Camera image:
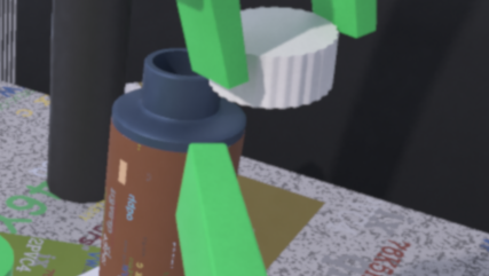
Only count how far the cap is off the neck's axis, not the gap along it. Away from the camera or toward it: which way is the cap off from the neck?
toward

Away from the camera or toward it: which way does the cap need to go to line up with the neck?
away

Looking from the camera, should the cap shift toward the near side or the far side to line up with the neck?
Far side

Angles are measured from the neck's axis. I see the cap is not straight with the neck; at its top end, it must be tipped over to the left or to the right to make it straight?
It must be tipped to the right.

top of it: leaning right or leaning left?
left

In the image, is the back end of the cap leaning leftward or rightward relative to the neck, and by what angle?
Leftward, 5°

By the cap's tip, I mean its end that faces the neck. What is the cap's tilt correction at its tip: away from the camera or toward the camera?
The tip needs 4° toward the camera.

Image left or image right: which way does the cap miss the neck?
Image right

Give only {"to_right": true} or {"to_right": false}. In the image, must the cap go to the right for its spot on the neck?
{"to_right": false}
